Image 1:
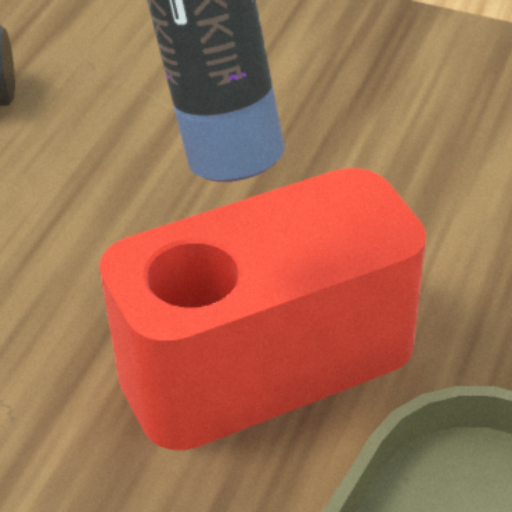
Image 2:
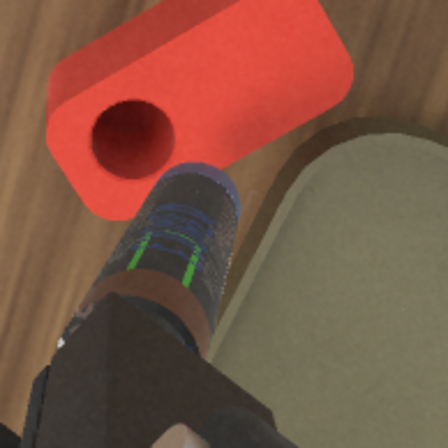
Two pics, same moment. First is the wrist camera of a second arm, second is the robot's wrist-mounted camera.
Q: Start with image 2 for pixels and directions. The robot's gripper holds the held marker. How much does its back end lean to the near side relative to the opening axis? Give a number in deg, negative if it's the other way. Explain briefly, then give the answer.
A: Leading end at (195, 205)
50 mm back along its center line: (166, 276)
If it were straight, that would be at (230, 340)
The difference has a component of 70.2 px to the near side
At about 6.37 px/mm, that's 70.2 / 6.37 = 11.0 mm
Its back end leans asin(11.0 / 50) = 13° that way, so its leading end points to the far side
=> 13
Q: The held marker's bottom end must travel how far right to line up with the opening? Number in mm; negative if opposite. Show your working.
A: Leading end at (195, 205), opening at (133, 141)
Gap along the axis ≈ 29.1 mm
Pushed straight in, it lands at (180, 149)
Its miss has a component of 44.8 px right
Scale that way ≈ 4.99 px/mm
Offset = 44.8 / 4.99 = 9.0 mm
=> -9.0
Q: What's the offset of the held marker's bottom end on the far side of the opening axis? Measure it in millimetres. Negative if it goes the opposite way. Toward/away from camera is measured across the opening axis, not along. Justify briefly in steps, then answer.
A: Image 2: leading end at (195, 205), opening at (133, 141)
Image 1: leading end at (237, 160), opening at (192, 272)
Let g be the gap along the axis, d the offset away from image 2's camera, and s the offset to the right in image 2
s ≈ 9.0 mm
In image 2 it looks 13.1 mm out along the axis: 0.34 g + 0.94 d - 0.05 s = 13.1
In image 1 it looks 18.0 mm out along the axis: 0.71 g - 0.7 d + 0.01 s = 18.0
Solving: g = 29.1 mm, d = 3.9 mm
=> 3.9
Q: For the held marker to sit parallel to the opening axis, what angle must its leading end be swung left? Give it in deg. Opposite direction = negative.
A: 8
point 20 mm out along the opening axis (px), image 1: (185, 190)
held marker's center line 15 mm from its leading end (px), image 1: (218, 76)
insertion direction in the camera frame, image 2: [0.02, -0.29, 0.96]
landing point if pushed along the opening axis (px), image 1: (243, 283)
